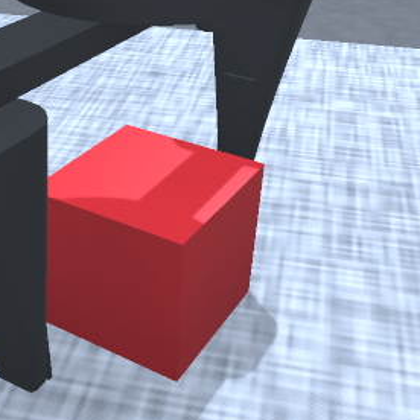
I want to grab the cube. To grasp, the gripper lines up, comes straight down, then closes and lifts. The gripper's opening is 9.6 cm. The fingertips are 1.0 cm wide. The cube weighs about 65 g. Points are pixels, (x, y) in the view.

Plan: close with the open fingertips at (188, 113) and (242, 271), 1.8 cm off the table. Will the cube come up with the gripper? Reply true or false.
false
